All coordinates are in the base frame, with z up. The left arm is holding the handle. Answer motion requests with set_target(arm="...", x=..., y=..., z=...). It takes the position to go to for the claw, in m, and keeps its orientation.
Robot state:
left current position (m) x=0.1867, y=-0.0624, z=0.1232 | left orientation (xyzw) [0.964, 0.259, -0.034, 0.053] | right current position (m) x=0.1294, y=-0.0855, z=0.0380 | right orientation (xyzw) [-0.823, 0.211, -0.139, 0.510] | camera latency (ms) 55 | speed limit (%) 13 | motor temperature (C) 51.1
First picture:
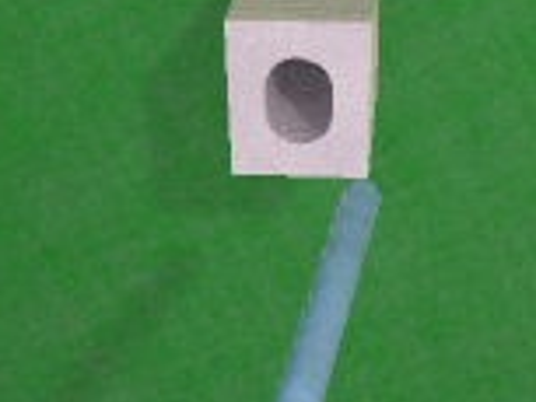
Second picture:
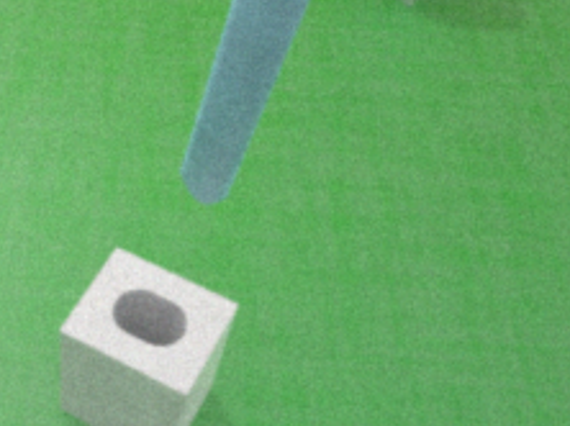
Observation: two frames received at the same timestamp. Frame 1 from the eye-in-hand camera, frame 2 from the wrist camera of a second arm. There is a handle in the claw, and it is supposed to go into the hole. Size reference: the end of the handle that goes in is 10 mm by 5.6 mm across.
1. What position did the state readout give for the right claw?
x=0.1294, y=-0.0855, z=0.0380
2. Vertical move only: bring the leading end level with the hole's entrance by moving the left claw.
set_target(arm="left", x=0.1867, y=-0.0624, z=0.0946)
